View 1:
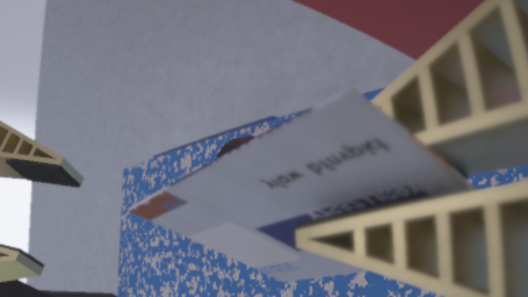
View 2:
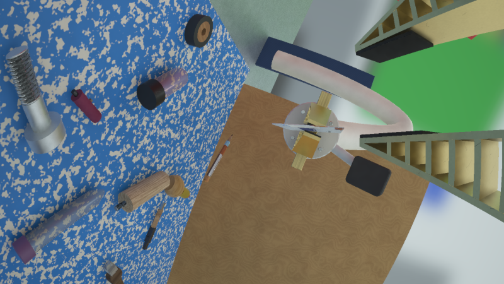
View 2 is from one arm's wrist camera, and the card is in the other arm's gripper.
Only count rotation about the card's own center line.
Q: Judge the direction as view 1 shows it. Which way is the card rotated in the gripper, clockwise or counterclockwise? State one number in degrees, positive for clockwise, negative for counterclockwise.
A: 19
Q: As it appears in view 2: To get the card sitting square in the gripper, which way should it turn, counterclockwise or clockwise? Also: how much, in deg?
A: 19° clockwise
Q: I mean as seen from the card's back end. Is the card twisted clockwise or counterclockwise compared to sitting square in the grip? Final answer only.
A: Clockwise
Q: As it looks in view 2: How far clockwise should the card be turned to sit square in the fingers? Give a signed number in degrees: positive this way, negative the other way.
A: 19
